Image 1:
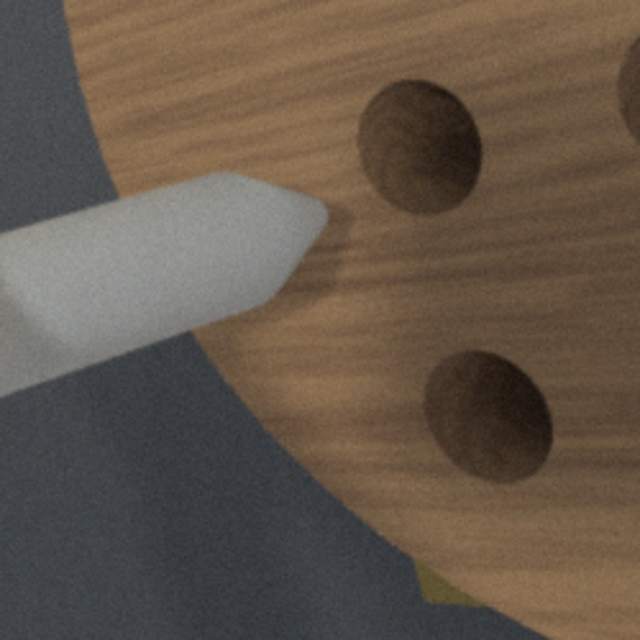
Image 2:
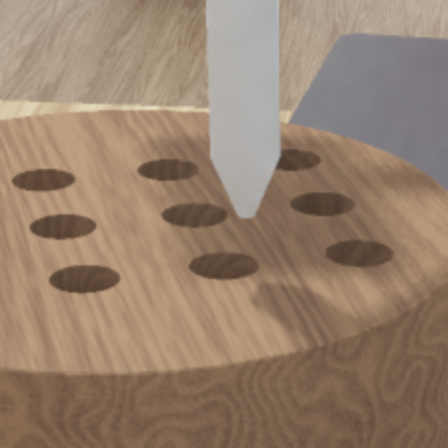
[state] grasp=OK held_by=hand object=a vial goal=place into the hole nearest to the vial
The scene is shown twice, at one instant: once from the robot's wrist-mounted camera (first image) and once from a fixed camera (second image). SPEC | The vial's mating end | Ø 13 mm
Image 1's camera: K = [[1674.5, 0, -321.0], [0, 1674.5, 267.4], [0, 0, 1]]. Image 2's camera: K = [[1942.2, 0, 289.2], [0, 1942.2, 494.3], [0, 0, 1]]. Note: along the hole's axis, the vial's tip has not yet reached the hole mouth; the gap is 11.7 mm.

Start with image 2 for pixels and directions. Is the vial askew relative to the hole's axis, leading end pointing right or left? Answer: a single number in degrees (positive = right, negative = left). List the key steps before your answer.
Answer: Leading end at [246, 215]
30 mm back along its center line: [243, 59]
If it were straight, that would be at [245, 60]
The difference has a component of 2.3 px left
At about 5.49 px/mm, that's 2.3 / 5.49 = 0.4 mm
Its back end leans asin(0.4 / 30) = 1° that way, so its leading end points right
=> 1
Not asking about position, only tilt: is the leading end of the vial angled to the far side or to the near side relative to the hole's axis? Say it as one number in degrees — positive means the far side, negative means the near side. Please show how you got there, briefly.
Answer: If it were straight, the vial would be seen about 68° from end-on
It's seen about 69° from end-on
Its back end leans 69 - 68 = 1° to the far side, so its leading end points to the near side
=> -1
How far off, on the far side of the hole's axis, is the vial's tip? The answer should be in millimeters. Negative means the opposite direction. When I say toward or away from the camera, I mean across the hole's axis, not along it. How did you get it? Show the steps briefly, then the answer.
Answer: Image 2: leading end at [246, 215], hole at [224, 265]
Image 1: leading end at [313, 214], hole at [417, 148]
Let g be the gap along the axis, d the offset away from image 2's camera, and s the offset to the right in image 2
s ≈ 4.3 mm
In image 2 it looks 9.6 mm out along the axis: 0.92 g + 0.39 d = 9.6
In image 1 it looks 10.6 mm out along the axis: 0.61 g - 0.75 d + 0.26 s = 10.6
Solving: g = 11.7 mm, d = -3.1 mm
=> -3.1
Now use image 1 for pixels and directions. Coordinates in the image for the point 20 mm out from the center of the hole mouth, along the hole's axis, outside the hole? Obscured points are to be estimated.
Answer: [280, 191]
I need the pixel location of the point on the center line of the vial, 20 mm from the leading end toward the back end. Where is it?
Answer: [169, 260]
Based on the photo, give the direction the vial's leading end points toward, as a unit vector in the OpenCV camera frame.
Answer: [0.84, -0.22, 0.49]
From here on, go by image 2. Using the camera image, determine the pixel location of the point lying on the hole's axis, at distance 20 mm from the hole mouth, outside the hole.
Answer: [223, 167]
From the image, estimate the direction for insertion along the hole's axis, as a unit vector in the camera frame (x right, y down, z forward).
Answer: [-0.01, 0.87, 0.50]
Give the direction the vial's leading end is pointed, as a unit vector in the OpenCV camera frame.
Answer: [0.01, 0.87, 0.49]
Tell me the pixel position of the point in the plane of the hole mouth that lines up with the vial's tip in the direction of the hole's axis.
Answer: [246, 272]
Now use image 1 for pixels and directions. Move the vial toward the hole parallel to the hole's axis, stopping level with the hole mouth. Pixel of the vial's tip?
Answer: [391, 188]
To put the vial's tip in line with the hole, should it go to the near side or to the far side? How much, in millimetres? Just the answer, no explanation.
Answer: 4.4 mm to the near side
